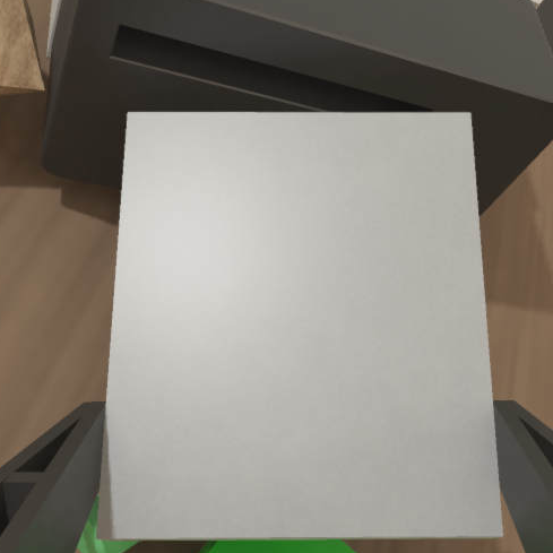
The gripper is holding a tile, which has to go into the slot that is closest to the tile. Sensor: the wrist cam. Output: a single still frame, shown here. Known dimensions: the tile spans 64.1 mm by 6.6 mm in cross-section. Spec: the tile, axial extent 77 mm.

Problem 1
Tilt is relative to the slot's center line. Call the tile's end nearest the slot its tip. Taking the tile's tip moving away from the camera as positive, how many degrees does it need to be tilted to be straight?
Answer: 13°
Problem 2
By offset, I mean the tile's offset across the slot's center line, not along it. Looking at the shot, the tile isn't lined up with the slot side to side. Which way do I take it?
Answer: Left
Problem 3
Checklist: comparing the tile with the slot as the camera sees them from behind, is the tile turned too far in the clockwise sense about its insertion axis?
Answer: No
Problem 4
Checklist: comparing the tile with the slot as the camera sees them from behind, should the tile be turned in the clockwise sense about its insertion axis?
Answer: Yes
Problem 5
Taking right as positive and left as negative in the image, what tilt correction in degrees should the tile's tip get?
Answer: -6°
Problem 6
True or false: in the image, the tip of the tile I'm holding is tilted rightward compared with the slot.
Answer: True
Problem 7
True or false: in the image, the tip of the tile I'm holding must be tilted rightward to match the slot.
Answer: False
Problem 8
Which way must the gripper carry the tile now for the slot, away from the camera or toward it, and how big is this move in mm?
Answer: Toward the camera, 1.4 mm.
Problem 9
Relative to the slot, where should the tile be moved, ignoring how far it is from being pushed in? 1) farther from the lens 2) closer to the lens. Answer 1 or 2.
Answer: 2
